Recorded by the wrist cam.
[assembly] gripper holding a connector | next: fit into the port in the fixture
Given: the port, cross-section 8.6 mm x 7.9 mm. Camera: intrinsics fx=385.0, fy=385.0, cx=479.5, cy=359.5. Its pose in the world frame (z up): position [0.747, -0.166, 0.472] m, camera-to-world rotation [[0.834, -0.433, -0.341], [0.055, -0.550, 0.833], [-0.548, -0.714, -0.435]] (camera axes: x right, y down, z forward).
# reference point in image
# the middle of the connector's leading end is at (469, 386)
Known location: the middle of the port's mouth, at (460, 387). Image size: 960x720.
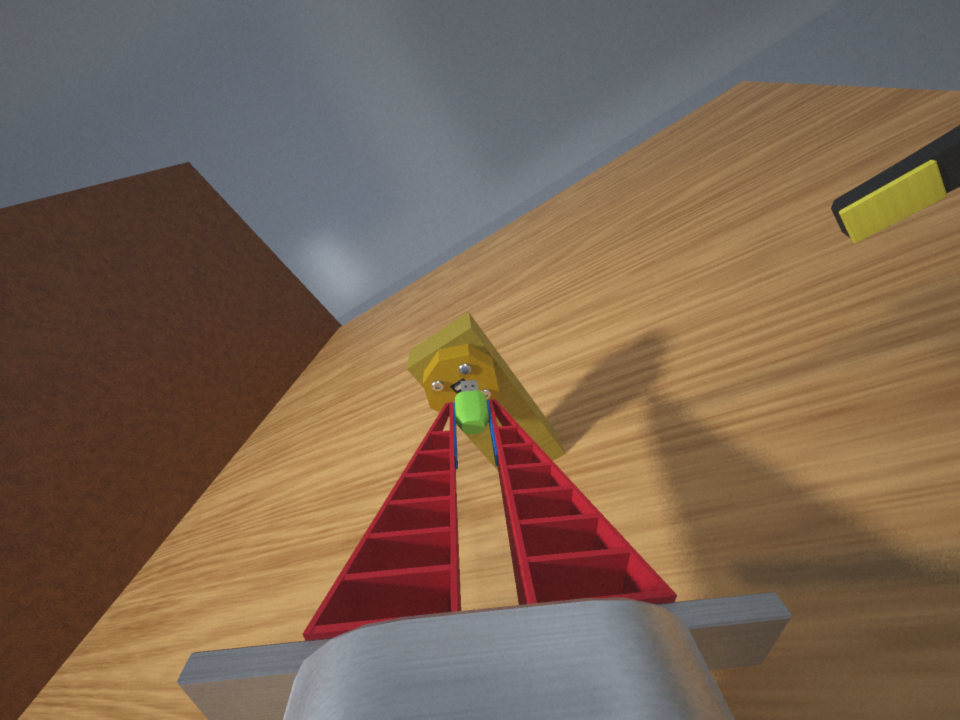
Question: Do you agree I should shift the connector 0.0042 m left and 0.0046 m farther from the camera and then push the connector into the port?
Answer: Not yet. Turn the connector 32 degrees counterclockwise, as seen from its tail end. Then make that move, and slide it straight in.

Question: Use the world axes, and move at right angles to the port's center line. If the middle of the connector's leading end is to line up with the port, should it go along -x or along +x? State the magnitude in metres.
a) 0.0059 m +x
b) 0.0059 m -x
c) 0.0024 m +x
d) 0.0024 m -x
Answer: b

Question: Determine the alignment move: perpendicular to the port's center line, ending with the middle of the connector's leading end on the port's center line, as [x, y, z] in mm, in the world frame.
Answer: [-5.9, -1.0, -1.9]

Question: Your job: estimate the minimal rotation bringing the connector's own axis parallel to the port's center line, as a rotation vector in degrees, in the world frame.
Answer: [0, 0, 0]
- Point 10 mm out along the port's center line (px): (461, 397)
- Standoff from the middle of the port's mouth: 0.0072 m
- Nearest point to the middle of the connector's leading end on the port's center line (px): (461, 394)
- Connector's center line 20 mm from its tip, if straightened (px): (471, 409)
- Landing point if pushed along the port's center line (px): (468, 379)
